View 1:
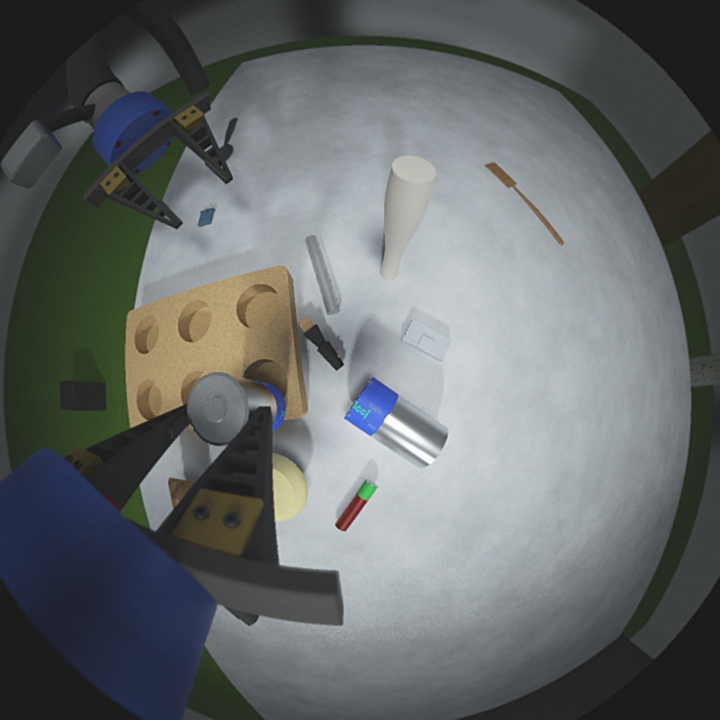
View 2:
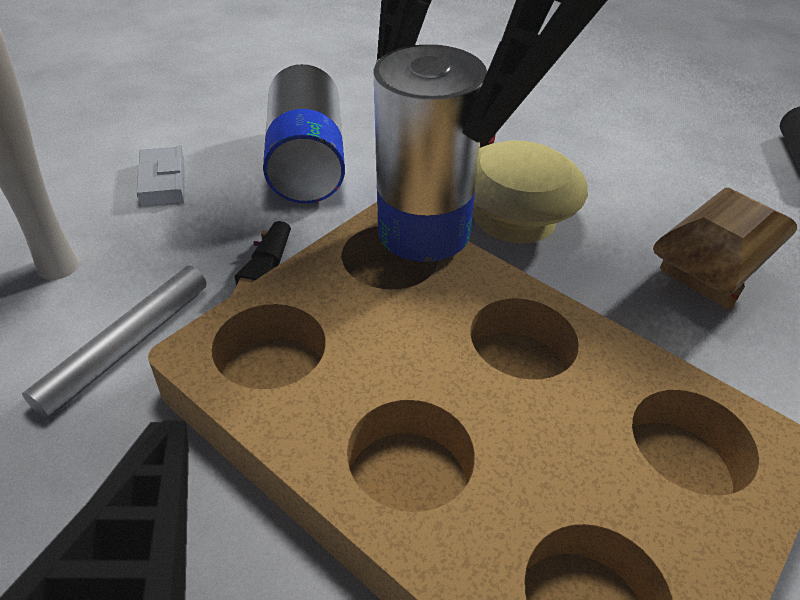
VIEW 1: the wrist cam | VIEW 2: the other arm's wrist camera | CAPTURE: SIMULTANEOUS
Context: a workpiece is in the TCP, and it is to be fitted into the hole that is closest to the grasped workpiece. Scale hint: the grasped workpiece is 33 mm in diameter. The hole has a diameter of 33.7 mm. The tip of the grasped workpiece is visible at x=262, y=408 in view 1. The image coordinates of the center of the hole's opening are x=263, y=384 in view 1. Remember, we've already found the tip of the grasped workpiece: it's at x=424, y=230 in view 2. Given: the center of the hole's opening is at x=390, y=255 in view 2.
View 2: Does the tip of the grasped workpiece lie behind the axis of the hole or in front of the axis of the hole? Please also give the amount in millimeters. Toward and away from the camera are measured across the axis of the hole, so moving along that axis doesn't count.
11.2 mm behind
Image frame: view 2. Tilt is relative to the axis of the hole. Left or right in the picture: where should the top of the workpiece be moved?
Right
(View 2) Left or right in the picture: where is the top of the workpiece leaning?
Left
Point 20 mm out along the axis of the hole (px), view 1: x=252, y=383
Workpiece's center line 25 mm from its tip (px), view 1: x=247, y=408
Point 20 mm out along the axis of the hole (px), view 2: x=392, y=209
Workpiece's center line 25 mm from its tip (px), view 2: x=426, y=172
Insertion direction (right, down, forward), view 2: [-0.05, 0.71, 0.71]
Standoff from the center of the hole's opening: 3.1 mm
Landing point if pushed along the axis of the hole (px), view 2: x=423, y=237
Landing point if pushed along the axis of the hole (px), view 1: x=263, y=408
